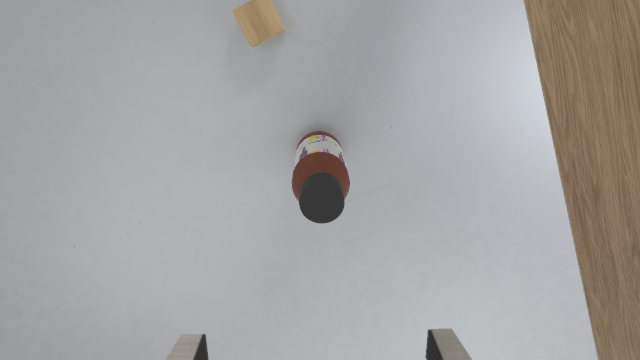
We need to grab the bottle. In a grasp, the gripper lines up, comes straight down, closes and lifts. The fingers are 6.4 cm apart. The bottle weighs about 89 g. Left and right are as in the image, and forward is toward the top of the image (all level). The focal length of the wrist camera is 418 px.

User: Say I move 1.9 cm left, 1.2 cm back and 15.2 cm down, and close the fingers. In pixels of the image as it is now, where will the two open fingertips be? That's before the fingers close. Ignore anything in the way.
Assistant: (235, 198) and (334, 196)

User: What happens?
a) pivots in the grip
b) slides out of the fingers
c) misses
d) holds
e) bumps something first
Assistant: e

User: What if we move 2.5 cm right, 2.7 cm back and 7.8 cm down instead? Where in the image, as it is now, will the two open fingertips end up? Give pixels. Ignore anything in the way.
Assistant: (301, 280) and (431, 277)

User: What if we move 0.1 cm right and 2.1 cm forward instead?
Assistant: (206, 285) and (437, 280)
